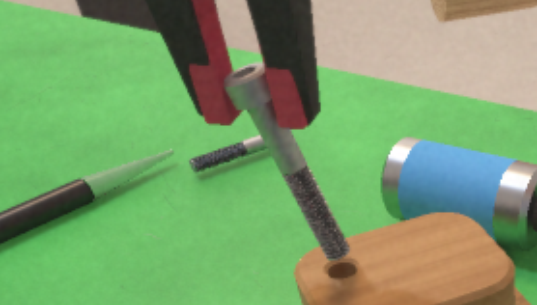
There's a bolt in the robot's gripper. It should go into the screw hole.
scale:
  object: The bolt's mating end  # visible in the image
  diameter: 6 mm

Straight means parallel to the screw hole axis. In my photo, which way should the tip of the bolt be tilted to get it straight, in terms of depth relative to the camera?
Away from the camera

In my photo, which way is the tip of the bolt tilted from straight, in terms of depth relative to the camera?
Toward the camera

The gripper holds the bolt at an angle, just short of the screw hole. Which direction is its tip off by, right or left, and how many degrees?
Right, 14.1 degrees

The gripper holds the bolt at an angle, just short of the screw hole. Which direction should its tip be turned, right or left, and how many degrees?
Left, 14.1 degrees
